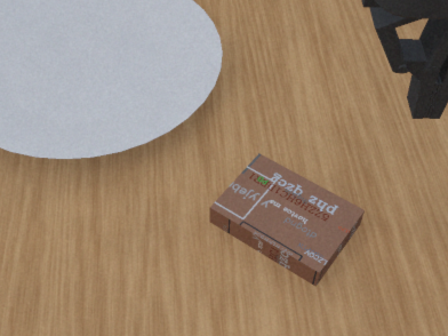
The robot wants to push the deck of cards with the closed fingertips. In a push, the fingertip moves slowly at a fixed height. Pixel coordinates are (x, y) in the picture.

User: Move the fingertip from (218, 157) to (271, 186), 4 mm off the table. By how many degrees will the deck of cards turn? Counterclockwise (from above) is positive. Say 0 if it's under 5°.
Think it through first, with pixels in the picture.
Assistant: In the picture, it goes mostly right.
The center of mass is at (285, 216).
The push's line passes above the center of mass.
Pushing right, above the center of mass, turns it clockwise.
Answer: -14
